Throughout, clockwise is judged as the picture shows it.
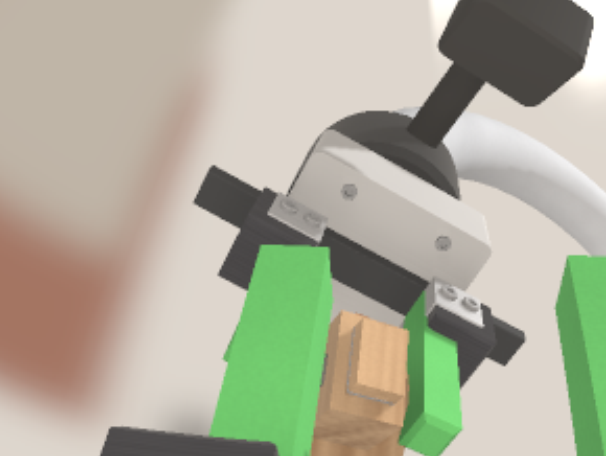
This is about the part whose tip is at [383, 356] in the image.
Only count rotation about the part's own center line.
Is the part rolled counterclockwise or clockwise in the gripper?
Counterclockwise

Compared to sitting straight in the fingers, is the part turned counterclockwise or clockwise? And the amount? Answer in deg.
12 degrees counterclockwise
